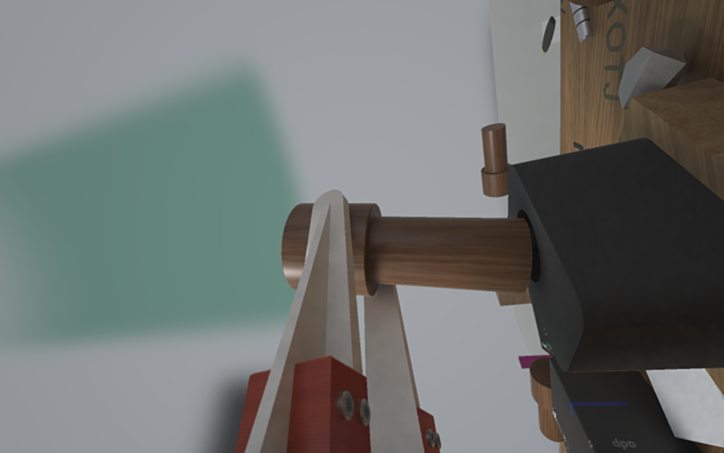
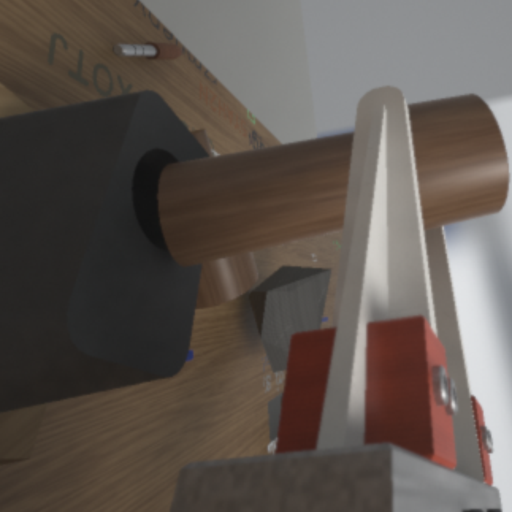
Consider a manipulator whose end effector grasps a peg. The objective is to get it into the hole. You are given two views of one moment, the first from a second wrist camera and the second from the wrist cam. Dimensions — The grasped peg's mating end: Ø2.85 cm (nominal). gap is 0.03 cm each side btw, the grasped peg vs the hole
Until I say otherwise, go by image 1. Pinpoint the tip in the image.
[520, 255]

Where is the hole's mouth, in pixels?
[527, 245]

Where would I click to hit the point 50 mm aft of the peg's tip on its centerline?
[390, 250]

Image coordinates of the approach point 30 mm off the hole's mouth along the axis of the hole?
[449, 256]

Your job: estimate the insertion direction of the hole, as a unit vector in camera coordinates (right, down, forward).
[0.95, -0.17, -0.27]

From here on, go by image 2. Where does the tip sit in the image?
[179, 214]

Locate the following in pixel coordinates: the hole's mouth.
[166, 198]

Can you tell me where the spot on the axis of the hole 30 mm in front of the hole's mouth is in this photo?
[272, 177]

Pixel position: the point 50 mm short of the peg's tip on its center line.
[358, 178]

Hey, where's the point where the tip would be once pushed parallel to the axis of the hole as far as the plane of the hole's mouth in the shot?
[165, 217]

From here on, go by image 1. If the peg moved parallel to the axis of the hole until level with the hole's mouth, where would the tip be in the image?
[532, 253]

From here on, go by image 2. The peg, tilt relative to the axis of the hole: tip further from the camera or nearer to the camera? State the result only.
Nearer

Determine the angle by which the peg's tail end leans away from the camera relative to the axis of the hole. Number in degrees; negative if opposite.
11.1

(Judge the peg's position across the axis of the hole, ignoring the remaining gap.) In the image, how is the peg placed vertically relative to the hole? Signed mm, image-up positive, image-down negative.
-5.1 mm

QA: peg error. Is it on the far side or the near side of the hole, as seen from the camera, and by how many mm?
Near side, 2.1 mm

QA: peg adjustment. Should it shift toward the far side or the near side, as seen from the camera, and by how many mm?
Far side, 2.1 mm

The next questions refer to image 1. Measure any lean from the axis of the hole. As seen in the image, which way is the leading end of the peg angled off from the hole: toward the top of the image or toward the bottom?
bottom

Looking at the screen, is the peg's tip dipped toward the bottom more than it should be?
Yes
